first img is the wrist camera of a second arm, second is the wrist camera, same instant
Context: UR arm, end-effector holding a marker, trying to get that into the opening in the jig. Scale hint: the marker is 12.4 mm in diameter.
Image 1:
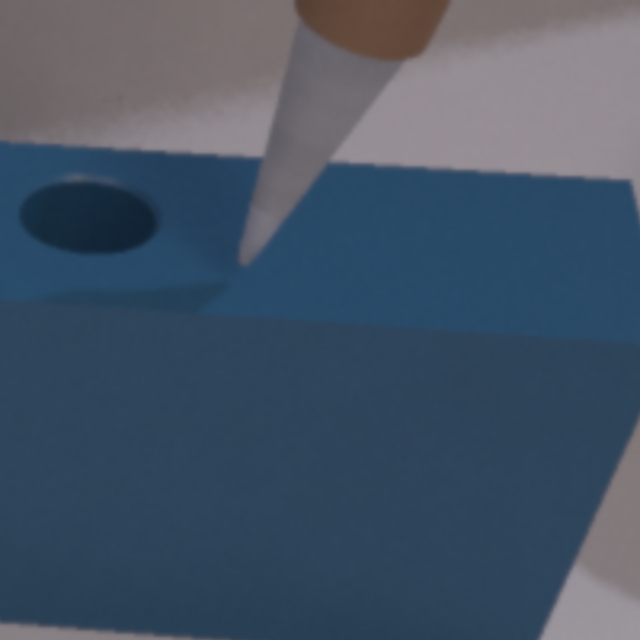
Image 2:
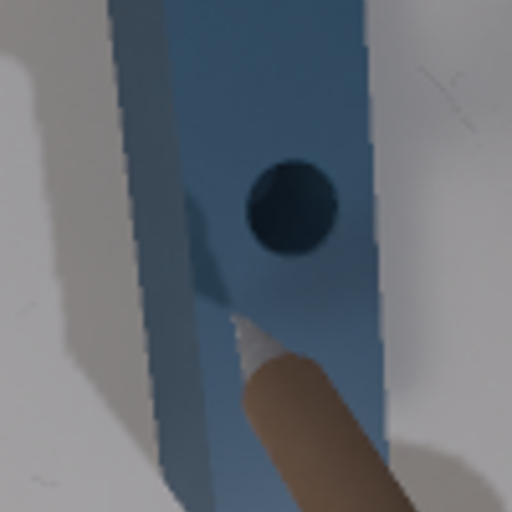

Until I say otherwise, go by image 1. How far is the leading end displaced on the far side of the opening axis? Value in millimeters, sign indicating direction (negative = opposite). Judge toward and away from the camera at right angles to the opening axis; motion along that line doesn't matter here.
-8.1
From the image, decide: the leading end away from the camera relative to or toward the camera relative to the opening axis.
toward
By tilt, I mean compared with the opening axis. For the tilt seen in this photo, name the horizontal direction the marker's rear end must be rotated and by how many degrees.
Left, 10°
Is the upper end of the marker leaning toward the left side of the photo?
No
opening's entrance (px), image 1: [88, 213]
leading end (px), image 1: [243, 261]
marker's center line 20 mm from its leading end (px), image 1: [341, 62]
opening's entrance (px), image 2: [293, 208]
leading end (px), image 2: [237, 317]
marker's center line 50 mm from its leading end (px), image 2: [346, 493]
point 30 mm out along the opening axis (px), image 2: [362, 259]
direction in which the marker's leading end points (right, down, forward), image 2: [-0.39, -0.57, 0.73]
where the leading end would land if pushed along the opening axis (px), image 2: [233, 313]
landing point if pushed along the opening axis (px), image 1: [237, 282]
